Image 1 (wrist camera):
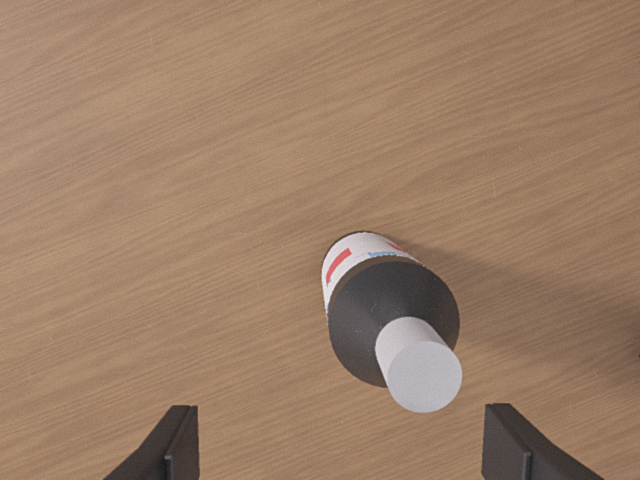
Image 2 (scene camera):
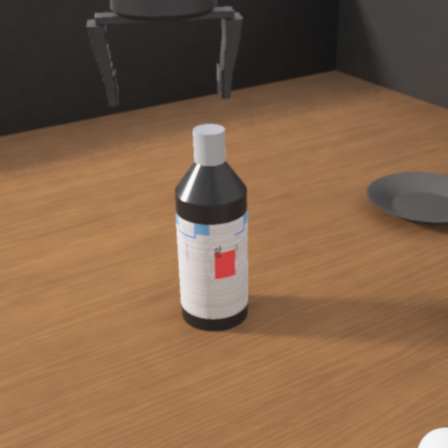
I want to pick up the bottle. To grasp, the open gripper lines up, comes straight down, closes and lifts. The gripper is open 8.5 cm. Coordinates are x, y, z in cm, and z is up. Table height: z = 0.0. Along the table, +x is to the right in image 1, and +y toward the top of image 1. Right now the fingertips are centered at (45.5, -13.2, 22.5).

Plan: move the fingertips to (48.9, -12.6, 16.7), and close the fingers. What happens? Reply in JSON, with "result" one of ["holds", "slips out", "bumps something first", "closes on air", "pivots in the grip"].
{"result": "holds"}

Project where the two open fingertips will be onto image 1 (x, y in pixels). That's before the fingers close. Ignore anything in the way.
(311, 347) and (507, 347)

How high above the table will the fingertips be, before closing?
16.7 cm

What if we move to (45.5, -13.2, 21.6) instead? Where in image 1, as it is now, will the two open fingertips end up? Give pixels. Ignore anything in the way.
(204, 423) and (469, 421)
